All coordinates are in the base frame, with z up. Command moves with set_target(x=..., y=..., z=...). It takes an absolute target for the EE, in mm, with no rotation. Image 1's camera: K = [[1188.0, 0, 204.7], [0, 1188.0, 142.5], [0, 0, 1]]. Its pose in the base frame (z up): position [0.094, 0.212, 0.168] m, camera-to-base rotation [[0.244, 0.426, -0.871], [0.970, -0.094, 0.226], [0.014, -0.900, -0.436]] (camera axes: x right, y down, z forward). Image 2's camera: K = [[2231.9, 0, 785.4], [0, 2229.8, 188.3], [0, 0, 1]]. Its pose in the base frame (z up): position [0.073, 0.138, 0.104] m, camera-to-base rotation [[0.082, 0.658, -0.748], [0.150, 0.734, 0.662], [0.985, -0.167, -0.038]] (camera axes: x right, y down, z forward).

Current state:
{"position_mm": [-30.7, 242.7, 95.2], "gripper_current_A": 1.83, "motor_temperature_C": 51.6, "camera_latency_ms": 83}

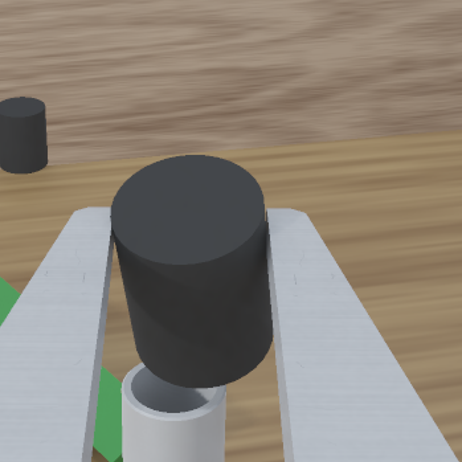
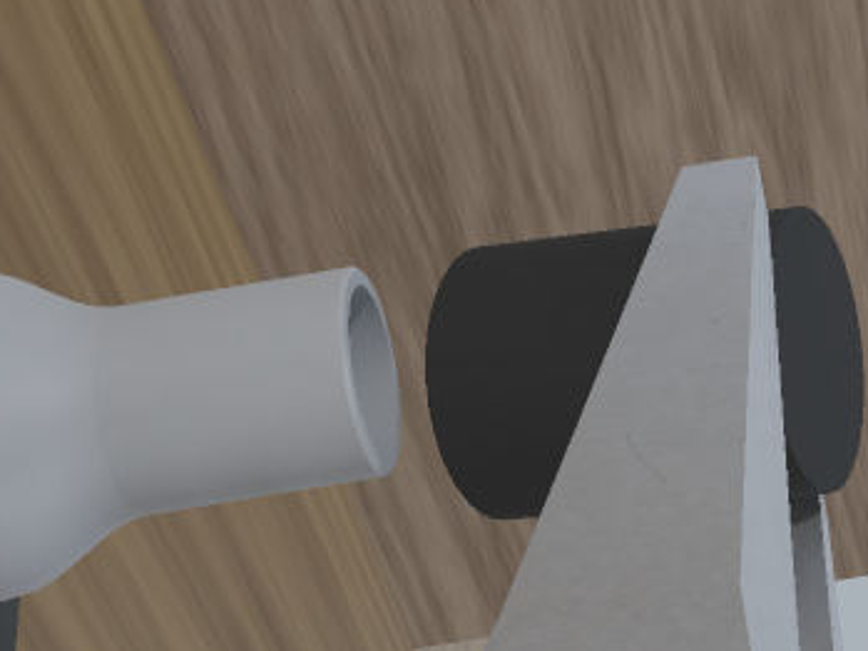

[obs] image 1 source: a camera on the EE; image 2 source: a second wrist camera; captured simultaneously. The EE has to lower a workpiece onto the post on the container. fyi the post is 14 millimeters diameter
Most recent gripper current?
1.83 A
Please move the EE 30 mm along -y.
set_target(x=-30.7, y=212.7, z=95.2)
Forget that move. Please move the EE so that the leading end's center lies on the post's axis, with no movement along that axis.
set_target(x=-29.2, y=238.2, z=95.2)
